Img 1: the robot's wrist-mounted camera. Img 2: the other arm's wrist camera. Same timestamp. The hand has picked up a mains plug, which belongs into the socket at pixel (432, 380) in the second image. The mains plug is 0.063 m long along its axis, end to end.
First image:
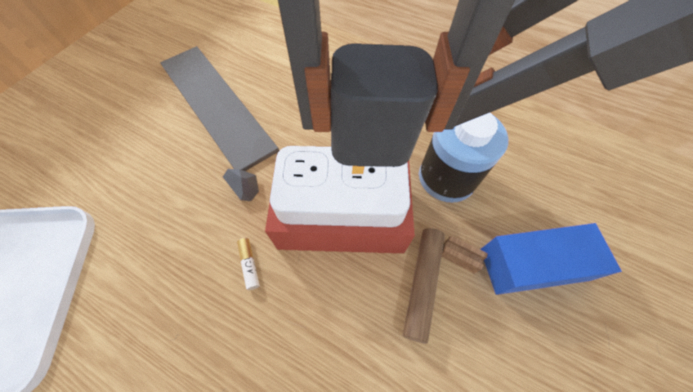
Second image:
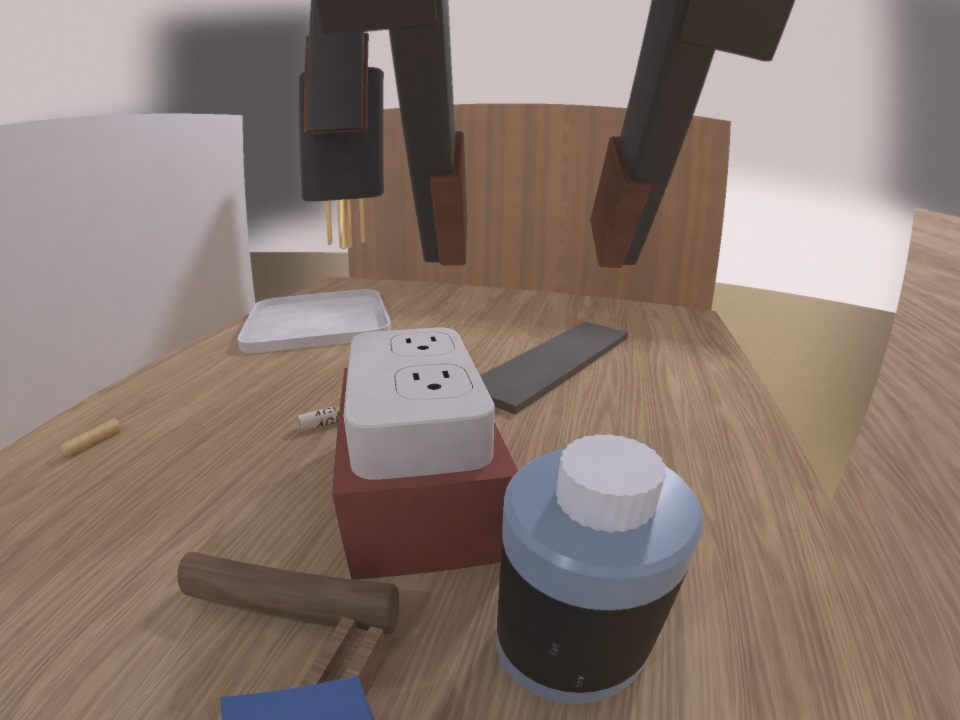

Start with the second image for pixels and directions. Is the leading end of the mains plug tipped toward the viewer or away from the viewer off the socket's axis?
away
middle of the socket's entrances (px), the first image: (363, 170)
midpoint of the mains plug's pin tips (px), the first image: (366, 163)
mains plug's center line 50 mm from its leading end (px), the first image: (379, 95)
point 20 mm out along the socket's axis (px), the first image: (365, 154)
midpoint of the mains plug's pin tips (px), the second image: (346, 244)
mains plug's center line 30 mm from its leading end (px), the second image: (342, 164)
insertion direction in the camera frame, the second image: [-0.02, 0.92, 0.39]
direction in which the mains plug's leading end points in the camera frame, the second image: [-0.02, 0.90, 0.43]
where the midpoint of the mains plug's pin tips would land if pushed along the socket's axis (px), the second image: (357, 384)
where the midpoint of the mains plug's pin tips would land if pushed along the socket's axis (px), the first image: (361, 207)
